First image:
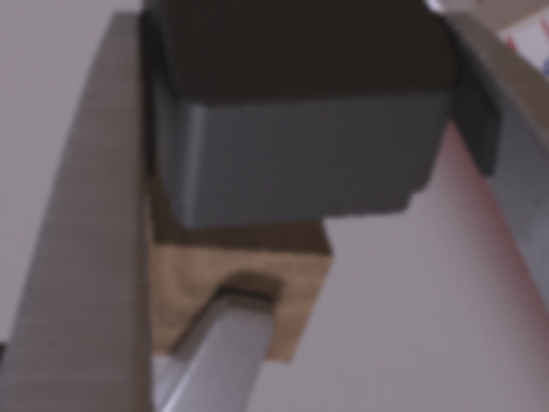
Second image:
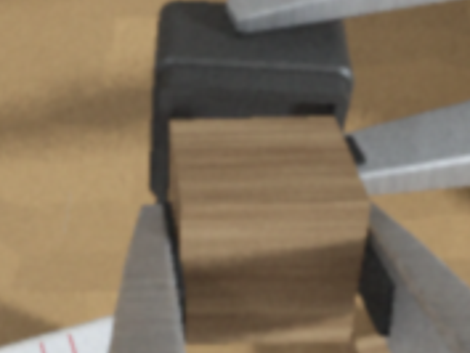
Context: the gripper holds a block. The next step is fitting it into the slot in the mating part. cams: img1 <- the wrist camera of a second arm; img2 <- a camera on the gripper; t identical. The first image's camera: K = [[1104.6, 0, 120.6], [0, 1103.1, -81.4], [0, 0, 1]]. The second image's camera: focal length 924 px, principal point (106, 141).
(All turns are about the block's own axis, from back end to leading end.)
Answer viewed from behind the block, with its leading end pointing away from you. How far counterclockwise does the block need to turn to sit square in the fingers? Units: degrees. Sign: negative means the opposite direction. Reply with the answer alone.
0.0
